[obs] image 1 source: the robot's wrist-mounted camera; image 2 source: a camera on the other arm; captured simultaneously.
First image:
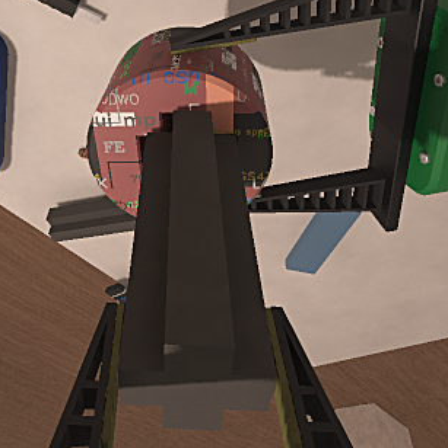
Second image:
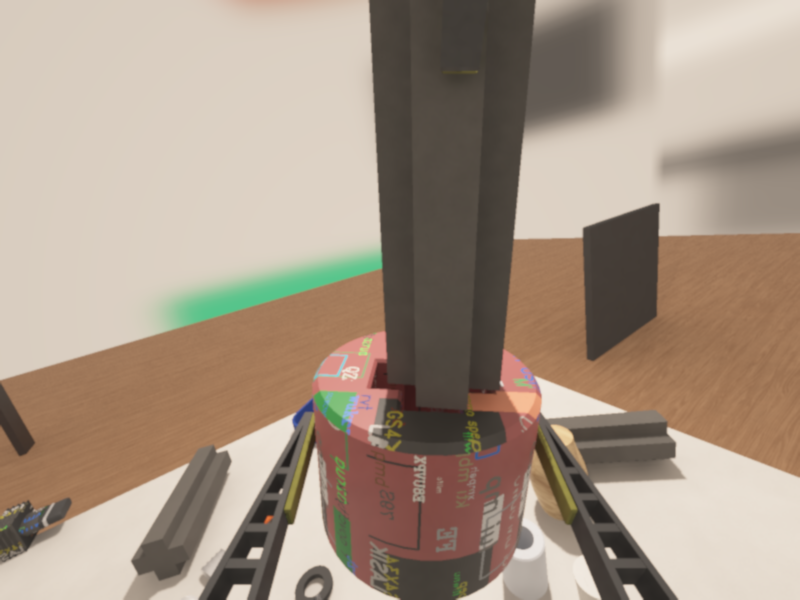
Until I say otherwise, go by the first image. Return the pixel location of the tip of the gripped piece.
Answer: (190, 148)
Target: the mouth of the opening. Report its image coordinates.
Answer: (187, 155)
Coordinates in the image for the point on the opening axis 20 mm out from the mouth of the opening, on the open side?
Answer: (183, 186)
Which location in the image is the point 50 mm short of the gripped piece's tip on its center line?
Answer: (192, 244)
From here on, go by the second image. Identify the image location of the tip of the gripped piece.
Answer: (443, 373)
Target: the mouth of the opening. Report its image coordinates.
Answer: (429, 374)
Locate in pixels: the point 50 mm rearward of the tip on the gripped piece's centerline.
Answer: (446, 208)
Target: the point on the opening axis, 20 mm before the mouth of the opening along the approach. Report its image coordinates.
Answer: (432, 315)
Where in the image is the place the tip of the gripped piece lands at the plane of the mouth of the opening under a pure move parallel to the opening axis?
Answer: (442, 377)
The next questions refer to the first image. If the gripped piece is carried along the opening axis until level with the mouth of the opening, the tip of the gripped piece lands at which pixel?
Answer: (190, 146)
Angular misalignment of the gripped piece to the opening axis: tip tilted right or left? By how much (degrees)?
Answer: left, 3.7°
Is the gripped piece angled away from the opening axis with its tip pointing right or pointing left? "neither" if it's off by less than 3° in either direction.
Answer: left
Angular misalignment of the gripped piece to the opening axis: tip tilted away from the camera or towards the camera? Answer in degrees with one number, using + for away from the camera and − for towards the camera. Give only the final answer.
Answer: -1.7
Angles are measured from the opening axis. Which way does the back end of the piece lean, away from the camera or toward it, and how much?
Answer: Away from the camera, 1.7 degrees.
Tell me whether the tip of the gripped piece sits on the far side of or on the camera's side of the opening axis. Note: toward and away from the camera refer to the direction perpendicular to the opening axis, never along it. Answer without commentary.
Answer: camera's side
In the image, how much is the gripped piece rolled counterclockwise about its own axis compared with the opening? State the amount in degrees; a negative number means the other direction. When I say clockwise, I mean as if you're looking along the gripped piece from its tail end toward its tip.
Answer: -5.2
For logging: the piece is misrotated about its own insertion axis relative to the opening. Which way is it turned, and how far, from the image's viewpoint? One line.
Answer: clockwise 5.2 degrees
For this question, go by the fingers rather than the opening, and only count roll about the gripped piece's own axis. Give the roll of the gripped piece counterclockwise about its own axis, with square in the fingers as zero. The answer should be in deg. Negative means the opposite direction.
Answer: 0.0
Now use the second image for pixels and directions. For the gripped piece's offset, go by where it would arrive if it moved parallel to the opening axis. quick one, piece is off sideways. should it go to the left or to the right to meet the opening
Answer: to the left
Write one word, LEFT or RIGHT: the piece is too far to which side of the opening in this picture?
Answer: RIGHT
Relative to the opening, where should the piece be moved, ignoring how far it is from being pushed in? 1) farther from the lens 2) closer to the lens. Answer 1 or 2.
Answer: 1
